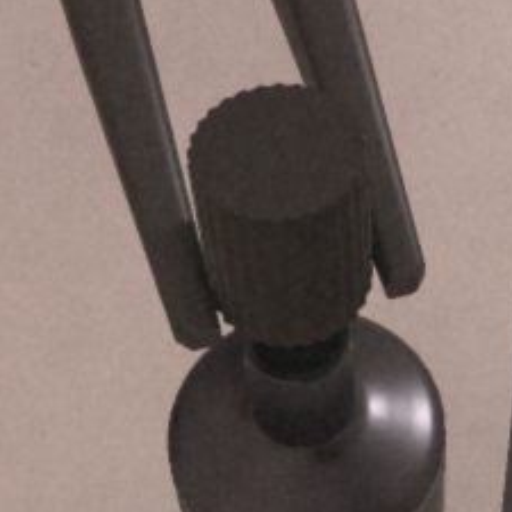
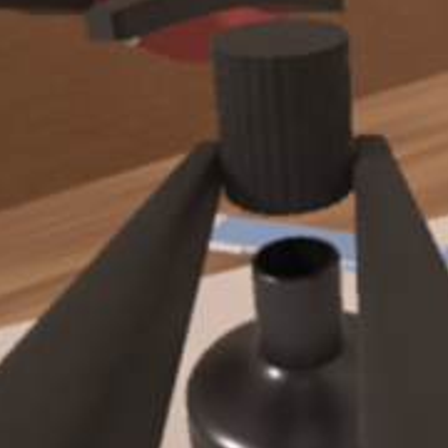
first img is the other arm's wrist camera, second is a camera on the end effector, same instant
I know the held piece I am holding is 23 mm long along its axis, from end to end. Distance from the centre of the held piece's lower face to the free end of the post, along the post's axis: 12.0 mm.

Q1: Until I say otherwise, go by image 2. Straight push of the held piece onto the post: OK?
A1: Yes. It's lined up and straight, so guide it straight on.

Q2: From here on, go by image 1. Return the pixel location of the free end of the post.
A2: (296,334)

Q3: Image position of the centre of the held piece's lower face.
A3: (291,276)

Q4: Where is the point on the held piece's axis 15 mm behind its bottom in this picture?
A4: (282,195)

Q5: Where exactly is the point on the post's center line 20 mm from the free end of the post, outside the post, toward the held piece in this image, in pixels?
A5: (285,235)

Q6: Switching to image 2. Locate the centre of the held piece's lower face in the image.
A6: (289,185)

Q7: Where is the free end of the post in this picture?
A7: (295,257)

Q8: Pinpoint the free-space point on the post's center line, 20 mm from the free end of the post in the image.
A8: (287,135)

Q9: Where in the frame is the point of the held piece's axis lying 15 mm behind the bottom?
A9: (283,89)

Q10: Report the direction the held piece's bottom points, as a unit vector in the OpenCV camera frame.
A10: [0.04, 0.95, 0.32]

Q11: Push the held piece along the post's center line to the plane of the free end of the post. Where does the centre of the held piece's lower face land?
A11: (294,257)

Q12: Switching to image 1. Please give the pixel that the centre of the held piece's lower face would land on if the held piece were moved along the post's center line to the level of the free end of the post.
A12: (297,333)
